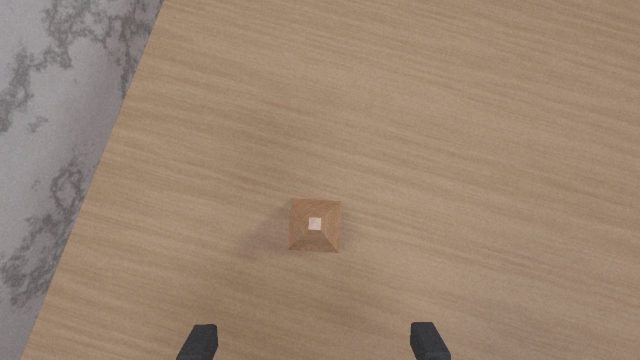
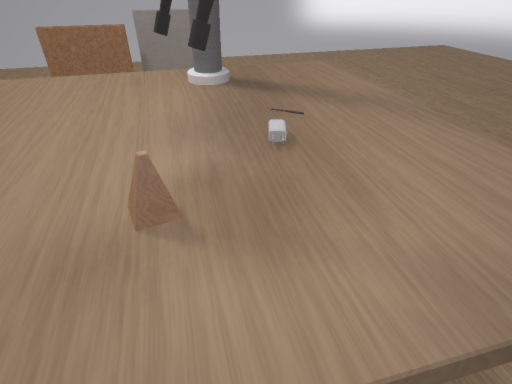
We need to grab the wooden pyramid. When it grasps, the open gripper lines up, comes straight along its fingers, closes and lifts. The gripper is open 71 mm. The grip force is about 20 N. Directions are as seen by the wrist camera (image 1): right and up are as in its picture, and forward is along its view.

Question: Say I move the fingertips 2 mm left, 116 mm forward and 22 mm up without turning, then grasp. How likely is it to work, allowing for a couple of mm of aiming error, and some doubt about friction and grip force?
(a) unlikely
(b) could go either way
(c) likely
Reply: c

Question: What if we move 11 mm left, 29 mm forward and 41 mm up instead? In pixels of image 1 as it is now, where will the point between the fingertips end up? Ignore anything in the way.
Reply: (290, 215)

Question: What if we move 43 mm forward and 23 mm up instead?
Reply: (315, 248)

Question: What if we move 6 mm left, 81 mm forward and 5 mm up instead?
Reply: (306, 264)
